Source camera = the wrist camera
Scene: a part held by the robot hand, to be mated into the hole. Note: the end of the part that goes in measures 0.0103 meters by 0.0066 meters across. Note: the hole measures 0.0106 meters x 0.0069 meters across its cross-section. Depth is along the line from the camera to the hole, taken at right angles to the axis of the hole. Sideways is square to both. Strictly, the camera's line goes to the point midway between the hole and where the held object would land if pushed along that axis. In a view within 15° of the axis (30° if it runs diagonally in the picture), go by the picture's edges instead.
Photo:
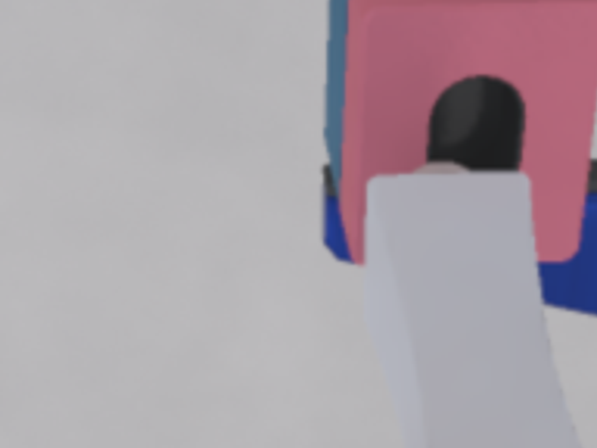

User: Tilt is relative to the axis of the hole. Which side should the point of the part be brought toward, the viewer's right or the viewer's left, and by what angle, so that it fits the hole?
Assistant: The viewer's left, 3°

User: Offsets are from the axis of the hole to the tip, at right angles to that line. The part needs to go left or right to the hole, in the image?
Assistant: Right

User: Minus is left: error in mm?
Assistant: -4.6 mm

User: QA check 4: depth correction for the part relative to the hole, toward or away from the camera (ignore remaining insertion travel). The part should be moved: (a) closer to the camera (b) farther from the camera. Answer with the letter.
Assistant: a
